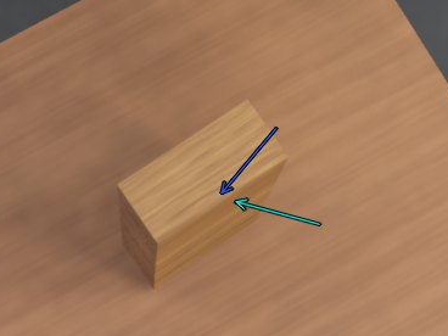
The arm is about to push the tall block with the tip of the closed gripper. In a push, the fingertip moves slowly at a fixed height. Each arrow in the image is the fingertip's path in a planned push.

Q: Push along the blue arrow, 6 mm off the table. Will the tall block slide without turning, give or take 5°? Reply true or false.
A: true
